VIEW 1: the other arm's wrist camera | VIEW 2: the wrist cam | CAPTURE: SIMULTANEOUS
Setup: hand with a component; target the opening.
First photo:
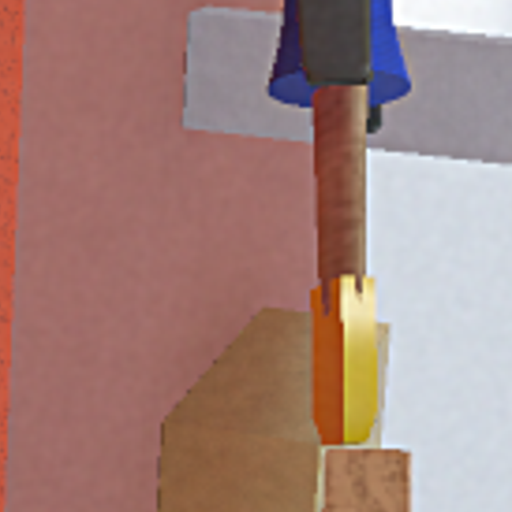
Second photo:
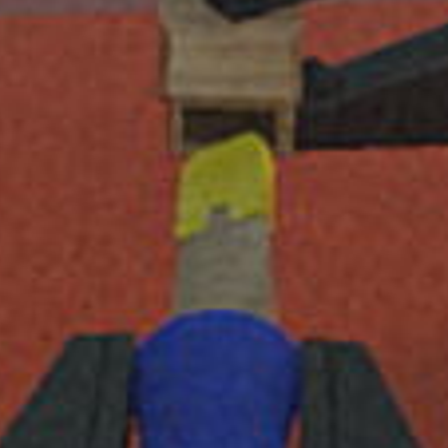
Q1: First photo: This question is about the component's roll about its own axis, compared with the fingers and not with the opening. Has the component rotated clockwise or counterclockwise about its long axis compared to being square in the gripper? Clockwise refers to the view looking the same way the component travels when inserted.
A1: counterclockwise
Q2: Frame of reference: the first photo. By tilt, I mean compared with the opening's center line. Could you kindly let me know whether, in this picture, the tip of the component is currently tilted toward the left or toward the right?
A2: The tip is tilted toward the right.
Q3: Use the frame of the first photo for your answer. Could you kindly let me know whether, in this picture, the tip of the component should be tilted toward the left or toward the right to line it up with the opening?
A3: The tip should be tilted toward the left.
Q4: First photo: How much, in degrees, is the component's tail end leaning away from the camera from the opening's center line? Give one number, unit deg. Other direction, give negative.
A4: 2
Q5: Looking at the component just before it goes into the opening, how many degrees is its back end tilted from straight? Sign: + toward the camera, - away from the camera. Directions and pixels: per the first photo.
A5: -2°
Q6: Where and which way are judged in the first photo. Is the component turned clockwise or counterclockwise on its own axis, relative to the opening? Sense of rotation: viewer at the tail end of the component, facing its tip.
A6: counterclockwise
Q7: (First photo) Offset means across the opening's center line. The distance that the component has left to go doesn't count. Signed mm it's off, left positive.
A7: 2.3 mm
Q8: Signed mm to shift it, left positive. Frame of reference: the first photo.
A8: -2.3 mm
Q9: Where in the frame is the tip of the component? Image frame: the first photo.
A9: x=344, y=444
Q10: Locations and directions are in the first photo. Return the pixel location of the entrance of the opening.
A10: x=371, y=449
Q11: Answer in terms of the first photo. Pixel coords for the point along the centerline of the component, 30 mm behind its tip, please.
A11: x=339, y=115
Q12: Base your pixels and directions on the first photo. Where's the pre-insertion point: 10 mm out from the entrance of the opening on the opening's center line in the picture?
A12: x=374, y=334
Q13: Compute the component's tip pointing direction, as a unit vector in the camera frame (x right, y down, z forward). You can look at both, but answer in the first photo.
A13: [0.03, 0.96, -0.28]
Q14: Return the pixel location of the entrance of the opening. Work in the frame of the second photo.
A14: x=229, y=127
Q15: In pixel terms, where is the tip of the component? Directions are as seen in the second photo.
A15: x=229, y=150
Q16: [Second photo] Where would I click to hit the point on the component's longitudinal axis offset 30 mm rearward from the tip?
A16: x=218, y=358
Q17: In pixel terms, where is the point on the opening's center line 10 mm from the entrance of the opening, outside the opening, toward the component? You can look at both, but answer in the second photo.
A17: x=229, y=181
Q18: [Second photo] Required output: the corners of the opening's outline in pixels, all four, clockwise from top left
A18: x=181, y=107, x=278, y=108, x=277, y=147, x=181, y=146
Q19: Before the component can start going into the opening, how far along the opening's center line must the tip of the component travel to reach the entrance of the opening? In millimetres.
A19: 0.3 mm
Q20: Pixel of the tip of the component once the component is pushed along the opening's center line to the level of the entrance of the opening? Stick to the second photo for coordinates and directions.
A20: x=229, y=148
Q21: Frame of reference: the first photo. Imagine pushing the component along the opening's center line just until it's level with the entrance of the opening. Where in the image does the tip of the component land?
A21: x=344, y=448
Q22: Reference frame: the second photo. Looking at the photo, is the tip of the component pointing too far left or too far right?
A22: It's pointing too far right.
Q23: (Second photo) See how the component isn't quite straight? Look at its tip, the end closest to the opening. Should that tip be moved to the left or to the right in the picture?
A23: Left
